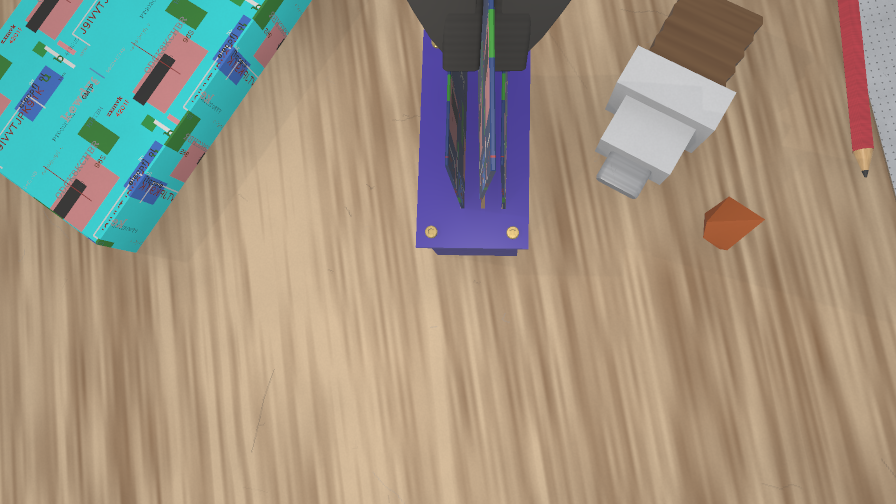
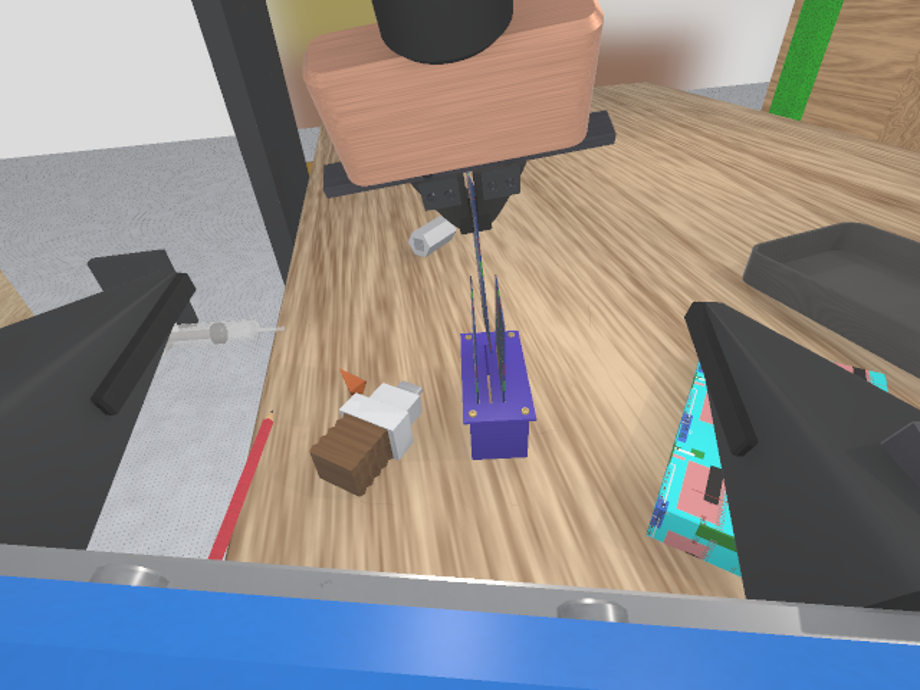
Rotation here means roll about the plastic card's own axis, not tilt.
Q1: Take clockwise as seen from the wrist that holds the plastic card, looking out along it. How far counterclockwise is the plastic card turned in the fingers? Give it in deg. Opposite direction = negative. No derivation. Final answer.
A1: 0.6
